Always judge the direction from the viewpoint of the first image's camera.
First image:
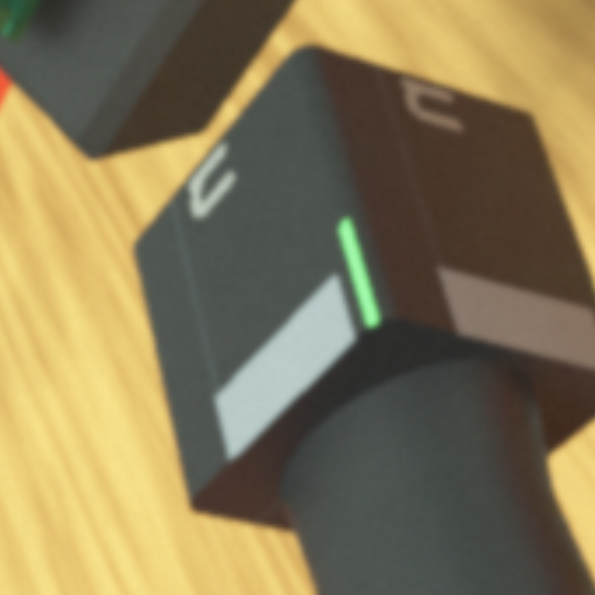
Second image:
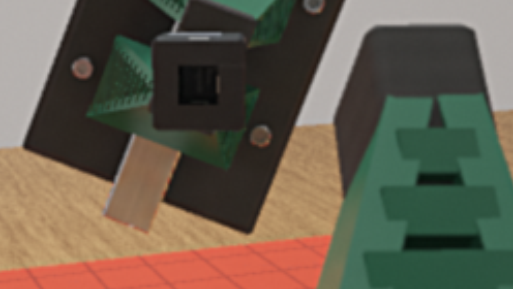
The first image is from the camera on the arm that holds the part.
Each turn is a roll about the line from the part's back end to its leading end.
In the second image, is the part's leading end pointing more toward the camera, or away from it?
Toward

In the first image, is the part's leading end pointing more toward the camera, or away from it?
Away

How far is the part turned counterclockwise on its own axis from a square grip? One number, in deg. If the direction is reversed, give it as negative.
-21
